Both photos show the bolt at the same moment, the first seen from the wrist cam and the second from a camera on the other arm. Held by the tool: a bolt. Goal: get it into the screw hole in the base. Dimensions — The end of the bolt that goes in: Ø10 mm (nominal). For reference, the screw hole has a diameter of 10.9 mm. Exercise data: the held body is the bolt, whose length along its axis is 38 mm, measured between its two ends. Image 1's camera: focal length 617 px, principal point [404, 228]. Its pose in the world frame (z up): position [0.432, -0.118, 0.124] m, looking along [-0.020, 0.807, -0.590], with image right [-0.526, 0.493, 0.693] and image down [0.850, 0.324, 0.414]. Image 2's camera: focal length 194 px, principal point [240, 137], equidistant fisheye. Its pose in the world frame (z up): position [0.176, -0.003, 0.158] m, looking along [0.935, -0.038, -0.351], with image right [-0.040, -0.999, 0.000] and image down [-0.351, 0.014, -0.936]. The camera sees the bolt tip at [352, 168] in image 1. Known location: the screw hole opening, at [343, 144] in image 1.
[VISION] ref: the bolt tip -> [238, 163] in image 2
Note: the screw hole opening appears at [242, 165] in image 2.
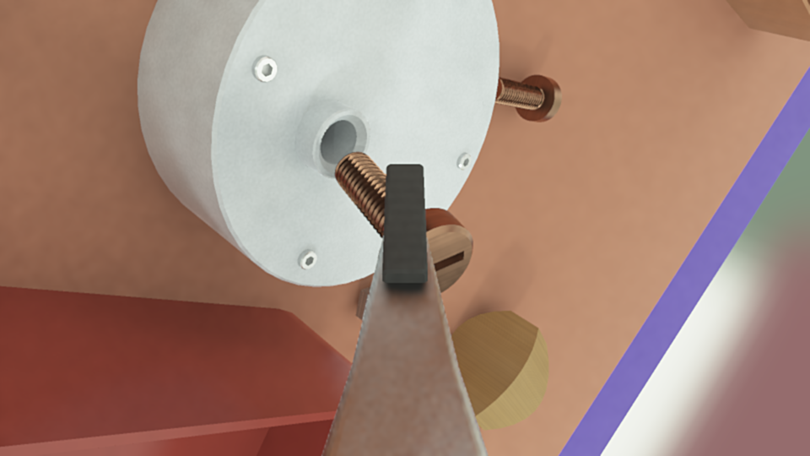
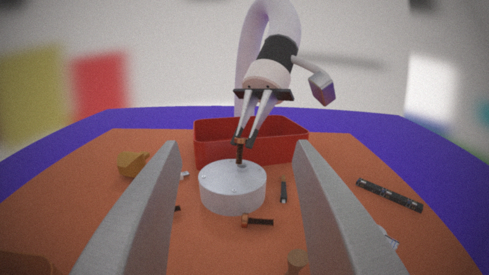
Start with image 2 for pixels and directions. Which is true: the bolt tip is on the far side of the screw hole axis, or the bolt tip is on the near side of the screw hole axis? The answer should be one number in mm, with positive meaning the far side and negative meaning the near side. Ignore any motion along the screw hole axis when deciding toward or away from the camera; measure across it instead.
3
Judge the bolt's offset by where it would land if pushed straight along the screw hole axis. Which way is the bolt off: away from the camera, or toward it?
away
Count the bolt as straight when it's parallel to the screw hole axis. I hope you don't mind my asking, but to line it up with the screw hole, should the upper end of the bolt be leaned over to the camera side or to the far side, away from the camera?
Camera side
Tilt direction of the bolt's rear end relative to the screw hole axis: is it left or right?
right
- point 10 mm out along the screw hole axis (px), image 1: [372, 159]
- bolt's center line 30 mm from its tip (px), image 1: [416, 243]
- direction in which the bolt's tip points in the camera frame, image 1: [-0.49, -0.57, 0.65]
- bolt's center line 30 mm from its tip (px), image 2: [240, 143]
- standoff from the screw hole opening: 1 mm
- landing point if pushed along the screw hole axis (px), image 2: [238, 164]
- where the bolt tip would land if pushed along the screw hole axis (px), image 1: [349, 166]
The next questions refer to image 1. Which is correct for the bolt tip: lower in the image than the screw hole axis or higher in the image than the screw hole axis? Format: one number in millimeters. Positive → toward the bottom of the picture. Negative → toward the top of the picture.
4
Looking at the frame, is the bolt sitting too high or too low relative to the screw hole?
Too low
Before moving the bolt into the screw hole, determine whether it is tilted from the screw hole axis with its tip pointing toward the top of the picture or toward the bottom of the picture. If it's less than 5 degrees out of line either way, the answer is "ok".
up
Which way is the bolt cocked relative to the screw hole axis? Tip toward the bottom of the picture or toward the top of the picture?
up
